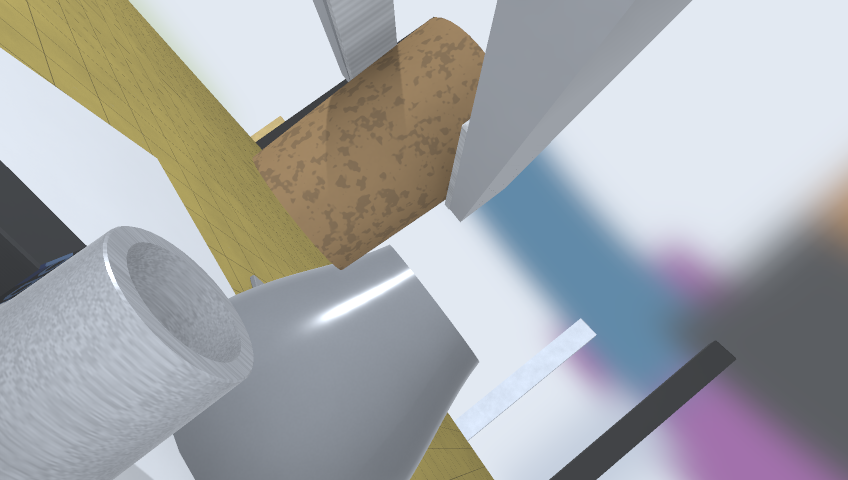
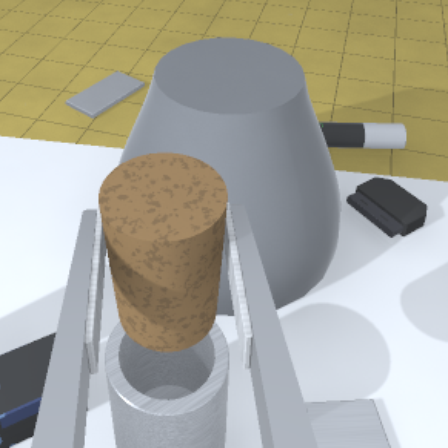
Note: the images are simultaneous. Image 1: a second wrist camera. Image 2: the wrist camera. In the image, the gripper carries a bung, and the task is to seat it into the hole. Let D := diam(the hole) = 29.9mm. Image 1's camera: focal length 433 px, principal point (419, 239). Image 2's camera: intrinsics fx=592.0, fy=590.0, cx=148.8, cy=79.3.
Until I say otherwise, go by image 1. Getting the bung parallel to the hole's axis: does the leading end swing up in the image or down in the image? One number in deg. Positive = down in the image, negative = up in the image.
0.0

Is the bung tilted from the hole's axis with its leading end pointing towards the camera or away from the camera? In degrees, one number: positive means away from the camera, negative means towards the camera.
0.0

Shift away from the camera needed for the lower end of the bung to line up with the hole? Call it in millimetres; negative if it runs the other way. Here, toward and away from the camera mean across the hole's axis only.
5

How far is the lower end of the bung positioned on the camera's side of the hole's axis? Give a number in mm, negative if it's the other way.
5
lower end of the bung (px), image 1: (299, 215)
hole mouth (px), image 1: (189, 301)
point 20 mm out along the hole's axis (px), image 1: (271, 241)
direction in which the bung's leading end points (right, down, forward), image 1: [-0.79, 0.60, -0.09]
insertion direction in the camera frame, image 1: [-0.79, 0.60, -0.09]
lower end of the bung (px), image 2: (167, 307)
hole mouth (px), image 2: (166, 352)
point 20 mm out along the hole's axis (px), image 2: (164, 311)
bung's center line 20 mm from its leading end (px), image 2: (165, 257)
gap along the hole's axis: 28 mm
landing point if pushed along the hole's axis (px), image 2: (169, 367)
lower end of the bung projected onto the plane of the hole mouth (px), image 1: (177, 303)
